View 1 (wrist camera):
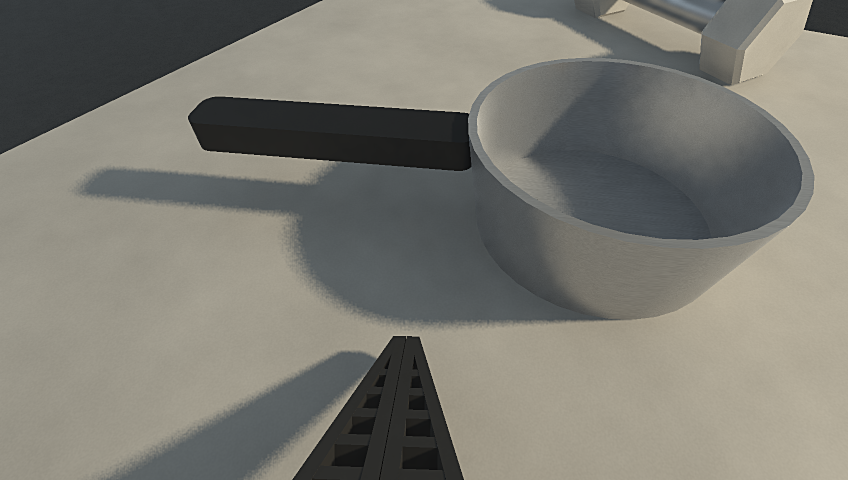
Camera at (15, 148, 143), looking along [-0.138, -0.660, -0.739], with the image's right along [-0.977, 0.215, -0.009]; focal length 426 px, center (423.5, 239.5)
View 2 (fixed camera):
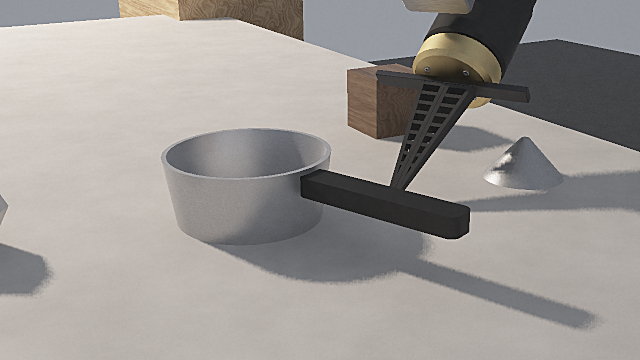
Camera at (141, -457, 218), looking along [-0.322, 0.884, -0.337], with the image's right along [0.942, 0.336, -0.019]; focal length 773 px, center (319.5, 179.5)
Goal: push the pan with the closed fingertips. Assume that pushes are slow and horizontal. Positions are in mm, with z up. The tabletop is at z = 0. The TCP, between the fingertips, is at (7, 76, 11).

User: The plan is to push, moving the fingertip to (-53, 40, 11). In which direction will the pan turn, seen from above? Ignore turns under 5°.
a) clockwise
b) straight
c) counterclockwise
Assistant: b

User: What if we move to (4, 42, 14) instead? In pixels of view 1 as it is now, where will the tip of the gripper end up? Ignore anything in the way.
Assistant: (397, 263)

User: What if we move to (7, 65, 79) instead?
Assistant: (387, 167)

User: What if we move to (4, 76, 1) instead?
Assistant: (415, 355)
